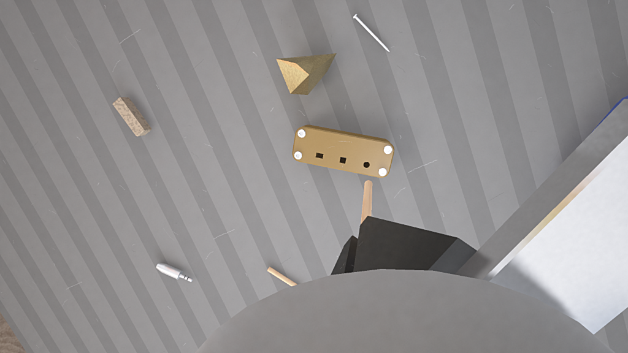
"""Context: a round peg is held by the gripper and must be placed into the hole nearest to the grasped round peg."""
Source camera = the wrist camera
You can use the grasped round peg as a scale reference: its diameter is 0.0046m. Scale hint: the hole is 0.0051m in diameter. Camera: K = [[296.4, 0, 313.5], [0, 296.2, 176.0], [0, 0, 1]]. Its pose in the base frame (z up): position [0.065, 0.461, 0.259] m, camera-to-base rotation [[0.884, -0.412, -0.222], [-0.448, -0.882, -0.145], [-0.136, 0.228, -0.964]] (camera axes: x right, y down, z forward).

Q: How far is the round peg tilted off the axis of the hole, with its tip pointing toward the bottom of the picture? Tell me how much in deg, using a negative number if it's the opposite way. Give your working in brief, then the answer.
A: Tip at (368, 183)
30 mm back along its center line: (366, 208)
If it were straight, that would be at (371, 198)
The difference has a component of 10.5 px toward the bottom of the picture
At about 1.93 px/mm, that's 10.5 / 1.93 = 5.4 mm
Its tail end leans asin(5.4 / 30) = 10° that way, so its tip points toward the top of the picture
=> -10

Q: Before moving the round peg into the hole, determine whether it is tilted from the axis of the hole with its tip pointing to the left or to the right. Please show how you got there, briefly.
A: Tip at (368, 183)
30 mm back along its center line: (366, 208)
If it were straight, that would be at (371, 198)
The difference has a component of 3.7 px to the left
At about 2.06 px/mm, that's 3.7 / 2.06 = 1.8 mm
Its tail end leans asin(1.8 / 30) = 3° that way, so its tip points to the right
=> Right

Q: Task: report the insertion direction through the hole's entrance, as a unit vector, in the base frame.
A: [0.00, 0.00, -1.00]

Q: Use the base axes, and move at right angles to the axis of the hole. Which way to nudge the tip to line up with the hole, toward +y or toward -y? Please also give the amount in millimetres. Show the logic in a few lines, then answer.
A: Move to the right ≈ 1.0 mm, along [0.89, -0.45, 0.00]
Move toward the bottom of the picture ≈ 0.6 mm, along [-0.45, -0.89, 0.00]
y: 1.0 × -0.45 + 0.6 × -0.89 = -1.0 mm
=> 1.0 mm -y

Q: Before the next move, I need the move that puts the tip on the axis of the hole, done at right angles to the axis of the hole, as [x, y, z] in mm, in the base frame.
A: [0.6, -1.0, 0.0]
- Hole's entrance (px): (366, 164)
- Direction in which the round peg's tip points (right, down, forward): [0.19, -0.40, 0.90]
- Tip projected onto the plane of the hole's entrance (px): (365, 163)
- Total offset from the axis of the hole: 1.2 mm
